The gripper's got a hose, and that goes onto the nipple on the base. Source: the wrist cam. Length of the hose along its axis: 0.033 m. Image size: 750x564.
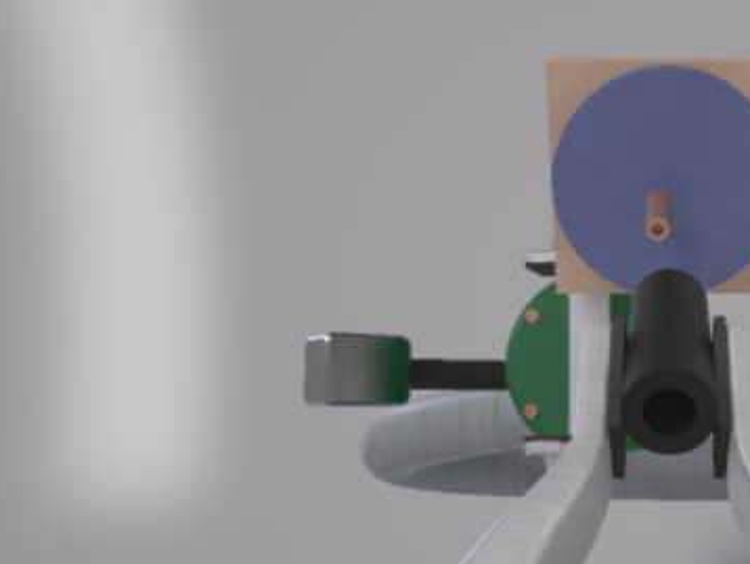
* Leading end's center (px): [669, 303]
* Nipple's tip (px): [657, 229]
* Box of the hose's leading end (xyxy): [631, 268, 707, 338]
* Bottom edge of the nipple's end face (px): [657, 239]
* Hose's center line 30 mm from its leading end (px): [669, 400]
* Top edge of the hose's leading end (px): [669, 268]
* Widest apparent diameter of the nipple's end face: 22 px
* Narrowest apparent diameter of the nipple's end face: 22 px
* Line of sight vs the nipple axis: 15°
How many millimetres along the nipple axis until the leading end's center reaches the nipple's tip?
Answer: Can't tell exactly when looking along the axis: probably 43 to 62 mm. A side view would settle it.
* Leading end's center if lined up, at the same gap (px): [653, 316]
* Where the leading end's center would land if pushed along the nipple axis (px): [669, 219]
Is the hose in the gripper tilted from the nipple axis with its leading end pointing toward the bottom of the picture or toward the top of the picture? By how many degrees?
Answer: Up, 3°
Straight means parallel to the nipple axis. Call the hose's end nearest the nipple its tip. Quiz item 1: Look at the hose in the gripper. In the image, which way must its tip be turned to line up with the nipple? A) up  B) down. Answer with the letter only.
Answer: B
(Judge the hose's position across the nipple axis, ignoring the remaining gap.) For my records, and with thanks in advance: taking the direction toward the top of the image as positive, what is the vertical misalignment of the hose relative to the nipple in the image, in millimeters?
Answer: +2.1 mm
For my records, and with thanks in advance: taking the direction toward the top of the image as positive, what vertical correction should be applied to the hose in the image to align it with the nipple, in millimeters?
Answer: -2.1 mm
